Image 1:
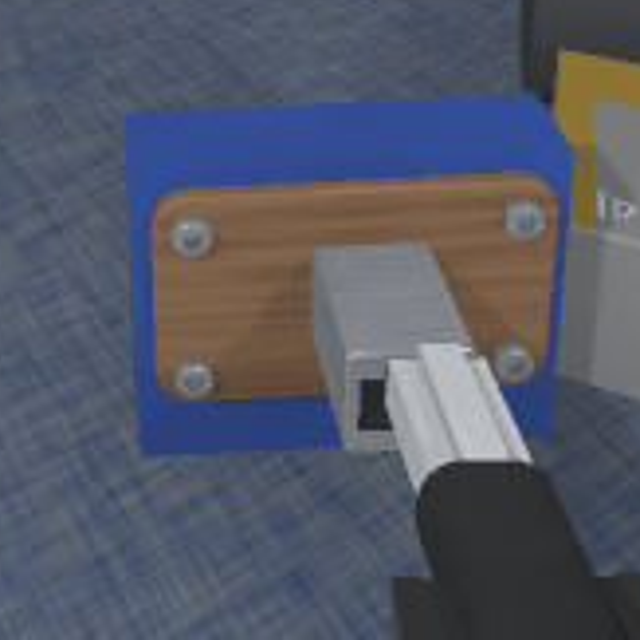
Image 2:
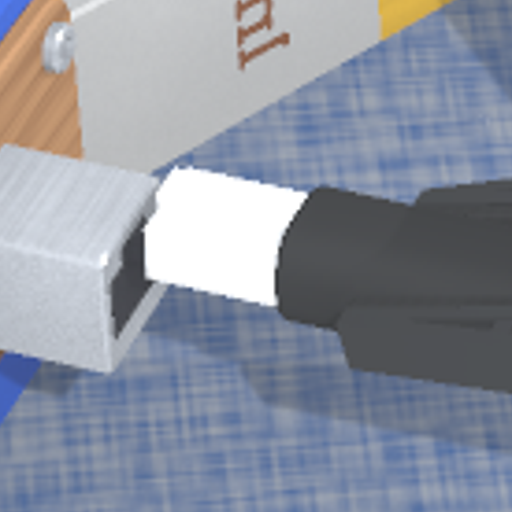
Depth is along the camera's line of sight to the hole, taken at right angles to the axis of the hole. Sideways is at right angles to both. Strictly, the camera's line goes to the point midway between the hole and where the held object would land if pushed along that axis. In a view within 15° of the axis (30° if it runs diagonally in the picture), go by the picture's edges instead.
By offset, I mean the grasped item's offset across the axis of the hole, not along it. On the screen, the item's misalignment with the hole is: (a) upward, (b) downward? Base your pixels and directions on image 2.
(a) upward
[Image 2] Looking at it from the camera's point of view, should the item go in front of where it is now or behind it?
behind
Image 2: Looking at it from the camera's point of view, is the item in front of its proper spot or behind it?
front
